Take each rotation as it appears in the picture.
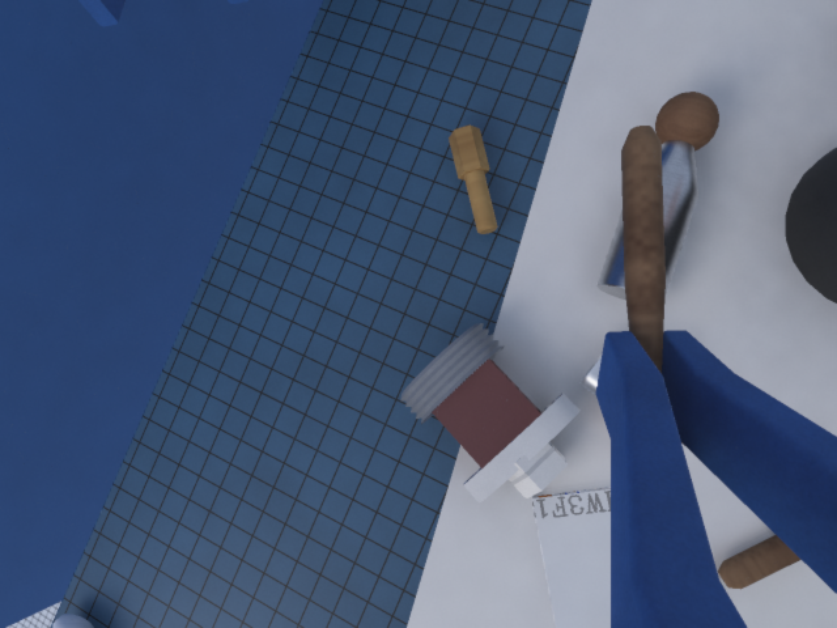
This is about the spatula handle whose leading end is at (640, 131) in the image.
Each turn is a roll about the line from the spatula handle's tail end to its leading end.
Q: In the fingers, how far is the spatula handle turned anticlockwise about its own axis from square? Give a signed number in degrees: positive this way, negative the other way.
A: 10
